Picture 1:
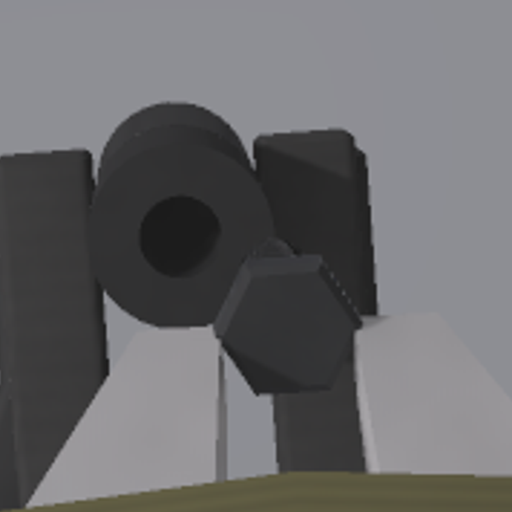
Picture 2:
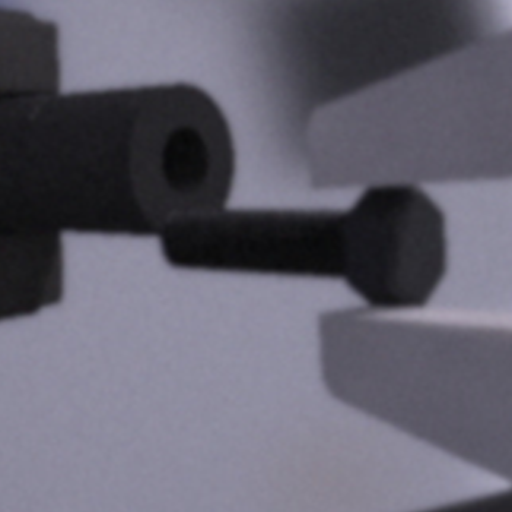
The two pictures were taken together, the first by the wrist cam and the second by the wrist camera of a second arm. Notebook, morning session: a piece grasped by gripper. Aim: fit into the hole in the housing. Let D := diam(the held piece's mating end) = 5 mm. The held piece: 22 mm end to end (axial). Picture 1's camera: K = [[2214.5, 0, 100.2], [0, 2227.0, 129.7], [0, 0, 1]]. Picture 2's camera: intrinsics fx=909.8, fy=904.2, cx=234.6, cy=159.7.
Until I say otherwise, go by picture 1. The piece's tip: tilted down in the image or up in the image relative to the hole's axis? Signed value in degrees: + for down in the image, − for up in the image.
0
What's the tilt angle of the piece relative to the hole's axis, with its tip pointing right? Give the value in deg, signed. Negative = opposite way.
1
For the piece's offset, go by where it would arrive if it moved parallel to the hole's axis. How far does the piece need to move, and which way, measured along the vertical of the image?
2.2 mm toward the top
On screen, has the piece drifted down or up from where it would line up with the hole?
Down
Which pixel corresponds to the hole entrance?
(180, 237)
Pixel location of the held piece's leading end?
(274, 272)
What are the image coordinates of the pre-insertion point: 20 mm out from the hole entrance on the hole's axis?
(185, 284)
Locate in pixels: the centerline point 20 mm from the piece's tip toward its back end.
(287, 325)
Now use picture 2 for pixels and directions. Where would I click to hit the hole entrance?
(185, 160)
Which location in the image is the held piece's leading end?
(179, 238)
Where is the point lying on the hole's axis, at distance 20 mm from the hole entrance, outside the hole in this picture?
(398, 157)
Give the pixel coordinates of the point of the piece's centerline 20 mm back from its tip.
(401, 246)
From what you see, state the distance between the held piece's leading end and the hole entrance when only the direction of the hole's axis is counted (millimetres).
1.6 mm
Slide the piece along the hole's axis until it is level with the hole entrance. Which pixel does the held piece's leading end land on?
(164, 238)
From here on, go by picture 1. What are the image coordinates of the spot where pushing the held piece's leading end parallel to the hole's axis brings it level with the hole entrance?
(272, 269)
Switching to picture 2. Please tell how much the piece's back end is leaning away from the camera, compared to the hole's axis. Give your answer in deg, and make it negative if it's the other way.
0
